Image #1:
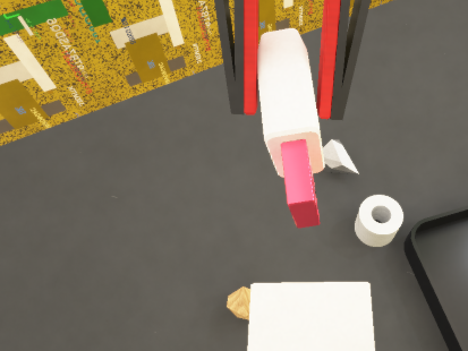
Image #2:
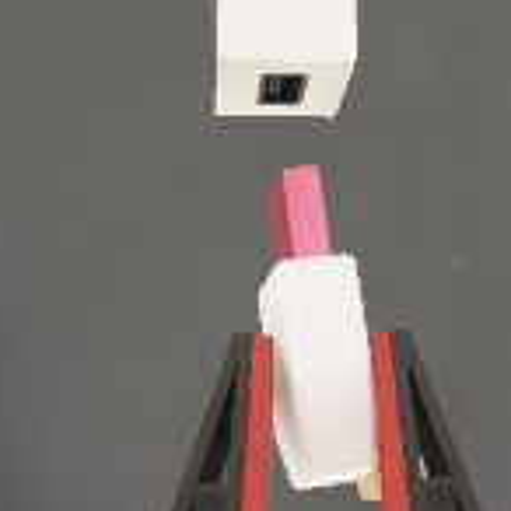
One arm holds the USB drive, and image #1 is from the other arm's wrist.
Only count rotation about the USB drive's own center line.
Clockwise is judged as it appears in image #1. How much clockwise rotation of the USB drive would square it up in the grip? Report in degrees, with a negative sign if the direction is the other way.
11

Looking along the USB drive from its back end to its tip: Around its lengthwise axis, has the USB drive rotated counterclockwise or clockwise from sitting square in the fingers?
Clockwise

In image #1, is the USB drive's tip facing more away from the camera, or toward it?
Toward

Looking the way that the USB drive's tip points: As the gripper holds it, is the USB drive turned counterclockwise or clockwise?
Clockwise
